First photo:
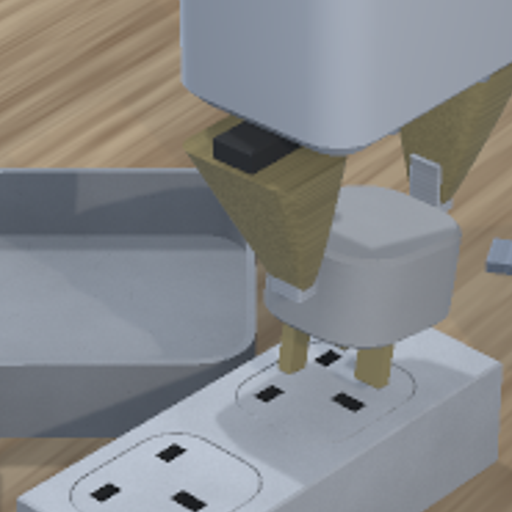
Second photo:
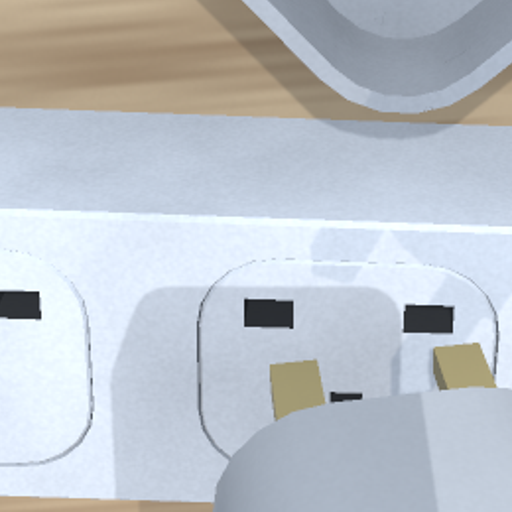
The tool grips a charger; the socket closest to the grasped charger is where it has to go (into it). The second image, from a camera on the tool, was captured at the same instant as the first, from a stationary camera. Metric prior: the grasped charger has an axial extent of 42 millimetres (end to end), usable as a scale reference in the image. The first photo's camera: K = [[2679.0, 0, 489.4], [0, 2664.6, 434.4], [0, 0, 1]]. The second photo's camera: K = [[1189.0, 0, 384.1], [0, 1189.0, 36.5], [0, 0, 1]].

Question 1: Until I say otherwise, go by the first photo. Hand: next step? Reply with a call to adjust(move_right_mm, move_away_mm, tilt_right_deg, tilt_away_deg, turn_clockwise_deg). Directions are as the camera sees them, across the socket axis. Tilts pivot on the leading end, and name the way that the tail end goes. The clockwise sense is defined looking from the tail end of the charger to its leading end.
adjust(-5.4, -0.8, -6, -7, 2)
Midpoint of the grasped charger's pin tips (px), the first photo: (347, 371)
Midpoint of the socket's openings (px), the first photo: (326, 390)
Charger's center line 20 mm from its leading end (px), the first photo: (357, 301)
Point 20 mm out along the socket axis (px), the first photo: (326, 325)
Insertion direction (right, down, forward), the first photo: [-0.04, 0.81, 0.59]
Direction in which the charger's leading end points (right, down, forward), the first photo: [-0.15, 0.87, 0.47]
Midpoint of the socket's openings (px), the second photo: (346, 373)
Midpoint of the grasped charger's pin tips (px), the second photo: (375, 420)
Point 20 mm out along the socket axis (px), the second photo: (341, 474)
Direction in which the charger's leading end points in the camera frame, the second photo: [-0.17, -0.36, 0.92]
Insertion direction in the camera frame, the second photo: [0.00, -0.36, 0.93]
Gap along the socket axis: 5.4 mm
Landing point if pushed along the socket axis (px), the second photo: (375, 395)
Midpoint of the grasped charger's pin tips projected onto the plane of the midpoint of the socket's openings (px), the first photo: (347, 389)

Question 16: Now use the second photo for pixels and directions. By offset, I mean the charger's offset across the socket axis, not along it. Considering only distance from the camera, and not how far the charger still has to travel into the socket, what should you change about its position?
Move it closer to the camera

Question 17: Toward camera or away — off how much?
3.6 mm away from the camera.
